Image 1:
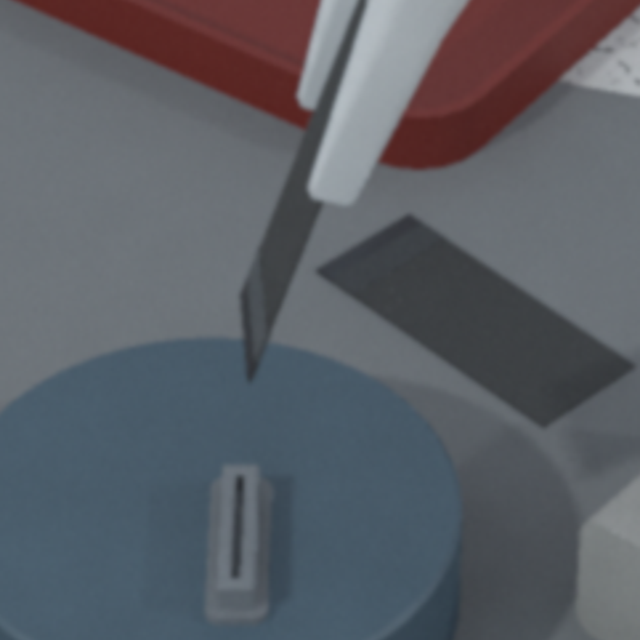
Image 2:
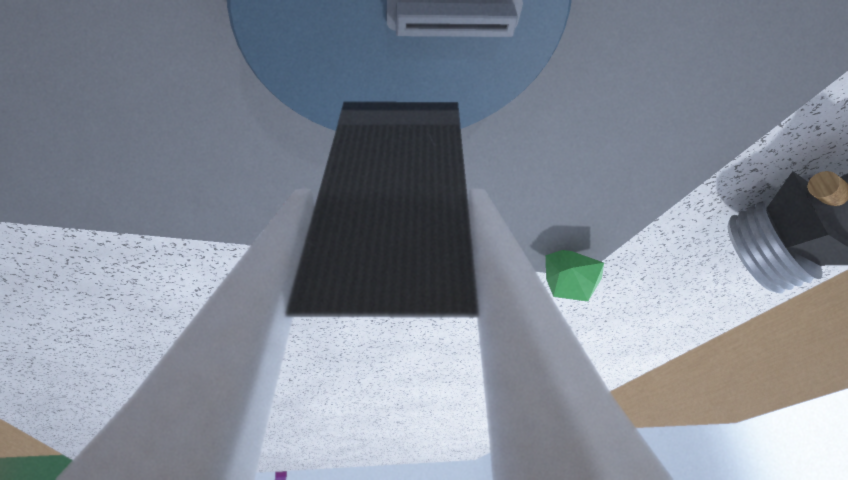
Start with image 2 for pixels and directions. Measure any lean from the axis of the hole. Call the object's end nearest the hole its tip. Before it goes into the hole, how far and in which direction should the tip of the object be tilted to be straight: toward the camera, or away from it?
20° toward the camera
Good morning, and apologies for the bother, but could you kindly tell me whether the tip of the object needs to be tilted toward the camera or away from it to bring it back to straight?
Toward
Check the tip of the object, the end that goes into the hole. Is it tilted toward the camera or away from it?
Away from it
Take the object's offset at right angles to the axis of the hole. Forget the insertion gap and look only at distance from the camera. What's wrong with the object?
Too close to the camera.
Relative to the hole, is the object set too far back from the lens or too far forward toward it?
Too far forward toward the lens, 4.4 mm.
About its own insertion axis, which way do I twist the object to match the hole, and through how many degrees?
Clockwise, through 4 degrees.
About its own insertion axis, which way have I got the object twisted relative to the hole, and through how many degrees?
Counterclockwise, through 4 degrees.
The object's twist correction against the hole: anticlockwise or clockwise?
The twist correction is clockwise.
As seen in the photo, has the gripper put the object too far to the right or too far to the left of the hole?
It has put it too far to the left.
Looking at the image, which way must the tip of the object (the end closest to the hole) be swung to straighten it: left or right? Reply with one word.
left
